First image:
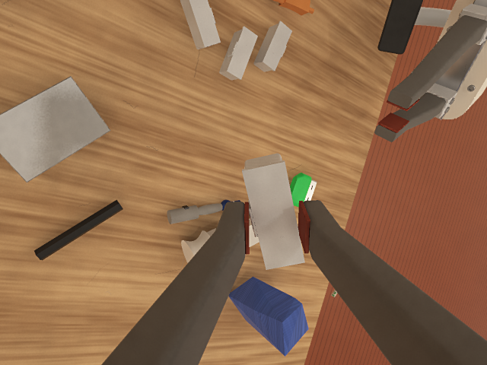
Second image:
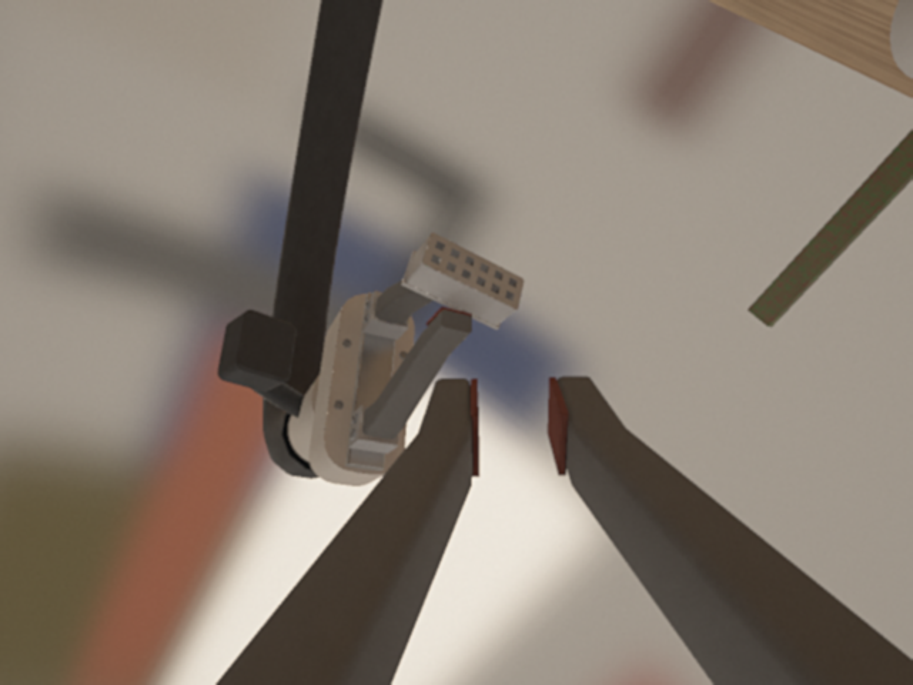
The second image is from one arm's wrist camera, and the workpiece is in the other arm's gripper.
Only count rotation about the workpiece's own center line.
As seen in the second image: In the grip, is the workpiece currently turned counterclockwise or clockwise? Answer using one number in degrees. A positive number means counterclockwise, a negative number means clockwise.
-12
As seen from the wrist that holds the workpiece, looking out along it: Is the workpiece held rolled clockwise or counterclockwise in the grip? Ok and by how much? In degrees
12° counterclockwise
